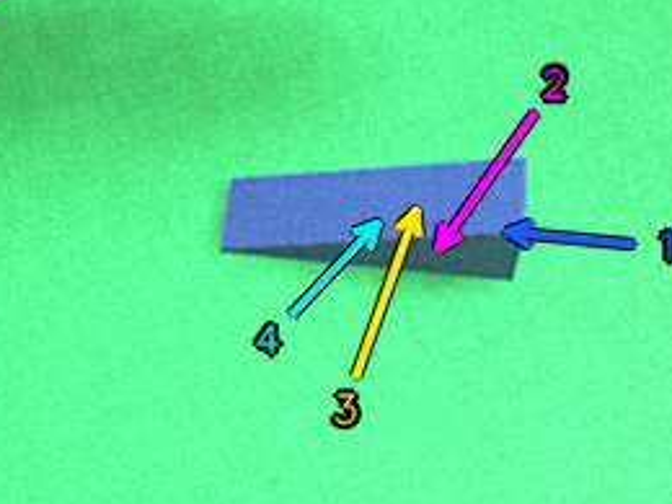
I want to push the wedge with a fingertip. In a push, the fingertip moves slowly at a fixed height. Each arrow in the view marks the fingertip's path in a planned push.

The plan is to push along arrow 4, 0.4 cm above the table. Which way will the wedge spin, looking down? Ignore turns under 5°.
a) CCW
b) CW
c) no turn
b
